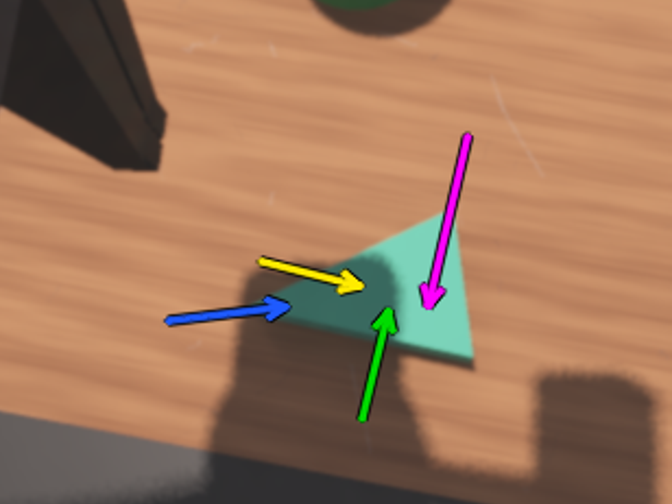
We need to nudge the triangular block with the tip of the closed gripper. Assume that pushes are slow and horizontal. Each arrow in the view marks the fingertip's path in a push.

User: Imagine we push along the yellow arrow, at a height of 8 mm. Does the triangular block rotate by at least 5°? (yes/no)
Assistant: yes
